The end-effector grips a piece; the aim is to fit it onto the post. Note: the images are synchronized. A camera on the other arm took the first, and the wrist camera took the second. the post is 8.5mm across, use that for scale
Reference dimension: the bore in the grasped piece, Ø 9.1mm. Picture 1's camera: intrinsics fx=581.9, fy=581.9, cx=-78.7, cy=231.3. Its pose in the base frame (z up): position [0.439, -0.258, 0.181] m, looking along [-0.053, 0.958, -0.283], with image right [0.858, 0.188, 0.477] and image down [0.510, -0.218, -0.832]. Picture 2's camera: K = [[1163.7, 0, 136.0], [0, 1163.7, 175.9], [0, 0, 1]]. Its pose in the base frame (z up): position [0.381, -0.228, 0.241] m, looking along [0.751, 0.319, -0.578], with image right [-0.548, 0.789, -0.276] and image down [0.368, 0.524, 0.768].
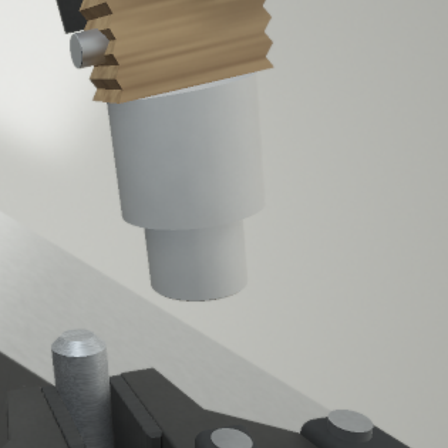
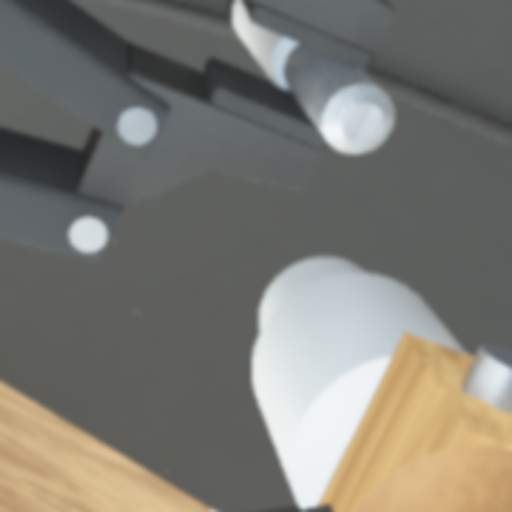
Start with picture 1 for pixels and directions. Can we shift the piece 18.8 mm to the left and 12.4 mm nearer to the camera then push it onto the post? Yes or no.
No. Swing the piece's rear end 3 deg to the right and 5 deg further from the camera, pivoting on its leading end. Then make that move, and push it straight on.
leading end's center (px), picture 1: [198, 283]
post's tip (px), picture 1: [77, 335]
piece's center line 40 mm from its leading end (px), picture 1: [172, 32]
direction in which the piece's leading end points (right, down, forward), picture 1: [0.22, 0.94, 0.26]
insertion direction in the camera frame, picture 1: [0.14, 0.97, 0.19]
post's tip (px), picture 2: [362, 124]
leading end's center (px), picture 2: [320, 313]
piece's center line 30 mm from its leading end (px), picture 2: [394, 444]
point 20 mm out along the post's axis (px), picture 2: [423, 195]
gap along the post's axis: 3.7 mm
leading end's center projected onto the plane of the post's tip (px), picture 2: [312, 298]
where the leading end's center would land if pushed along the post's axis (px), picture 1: [199, 304]

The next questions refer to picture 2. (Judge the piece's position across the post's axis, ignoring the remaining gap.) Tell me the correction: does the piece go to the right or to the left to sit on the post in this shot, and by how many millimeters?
To the right, 4.6 millimeters

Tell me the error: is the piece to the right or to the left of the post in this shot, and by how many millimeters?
To the left, 4.6 millimeters

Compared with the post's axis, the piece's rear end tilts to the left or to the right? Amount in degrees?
left, 2 deg

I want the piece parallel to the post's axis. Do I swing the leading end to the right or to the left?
left

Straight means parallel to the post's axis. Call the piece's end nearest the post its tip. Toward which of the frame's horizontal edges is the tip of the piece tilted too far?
Toward the bottom edge

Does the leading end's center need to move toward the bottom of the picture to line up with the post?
no
